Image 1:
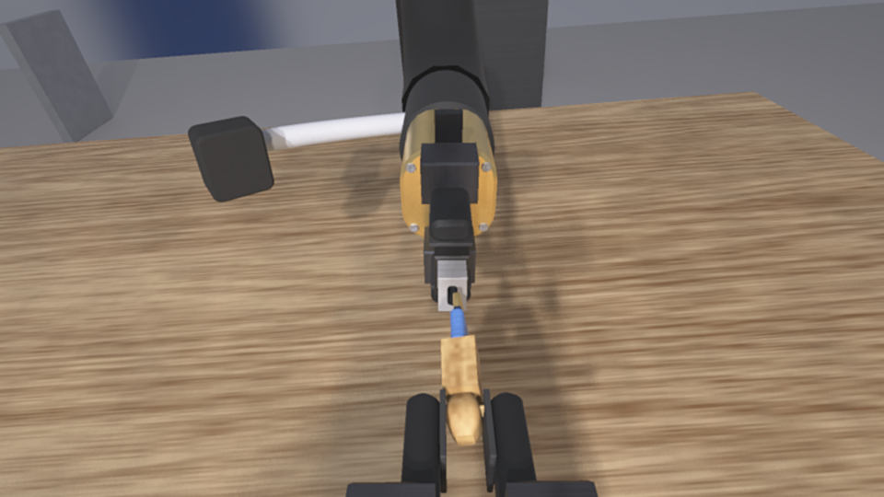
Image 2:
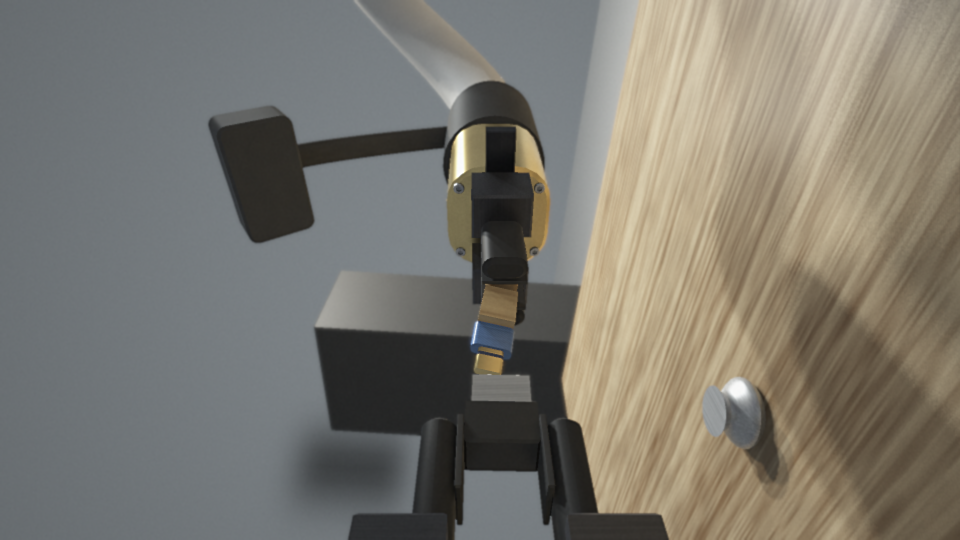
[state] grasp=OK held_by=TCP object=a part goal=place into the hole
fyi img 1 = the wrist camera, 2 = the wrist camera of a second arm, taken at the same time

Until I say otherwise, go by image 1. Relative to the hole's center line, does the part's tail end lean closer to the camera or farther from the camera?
Farther
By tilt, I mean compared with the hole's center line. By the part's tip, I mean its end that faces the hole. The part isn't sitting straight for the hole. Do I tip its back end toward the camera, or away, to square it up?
Toward
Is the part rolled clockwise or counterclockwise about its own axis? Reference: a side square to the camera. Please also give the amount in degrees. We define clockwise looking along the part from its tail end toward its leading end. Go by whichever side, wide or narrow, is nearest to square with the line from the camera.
Counterclockwise, 7°
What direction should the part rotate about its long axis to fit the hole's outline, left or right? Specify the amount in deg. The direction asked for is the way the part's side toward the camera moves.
Right, 10°
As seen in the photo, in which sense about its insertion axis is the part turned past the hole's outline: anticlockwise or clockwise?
anticlockwise
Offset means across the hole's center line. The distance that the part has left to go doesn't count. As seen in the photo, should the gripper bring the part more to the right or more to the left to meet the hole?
It should bring it more to the left.
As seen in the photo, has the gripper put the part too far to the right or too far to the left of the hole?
It has put it too far to the right.
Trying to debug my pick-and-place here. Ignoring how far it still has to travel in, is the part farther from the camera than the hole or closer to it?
Closer
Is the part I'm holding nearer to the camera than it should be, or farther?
It's nearer than it should be.
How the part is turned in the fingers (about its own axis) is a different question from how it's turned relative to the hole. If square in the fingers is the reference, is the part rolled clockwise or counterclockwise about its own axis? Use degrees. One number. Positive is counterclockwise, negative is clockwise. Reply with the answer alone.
10
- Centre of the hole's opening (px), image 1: [452, 295]
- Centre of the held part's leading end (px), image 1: [458, 300]
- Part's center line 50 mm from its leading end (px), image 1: [465, 438]
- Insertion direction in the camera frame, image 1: [0.00, -0.59, 0.81]
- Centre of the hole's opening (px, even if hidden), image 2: [500, 386]
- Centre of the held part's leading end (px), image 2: [487, 373]
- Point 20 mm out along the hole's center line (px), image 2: [499, 340]
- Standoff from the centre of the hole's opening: 7 mm
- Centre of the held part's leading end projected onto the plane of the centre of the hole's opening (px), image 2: [487, 390]
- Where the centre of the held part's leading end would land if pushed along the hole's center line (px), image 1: [457, 287]
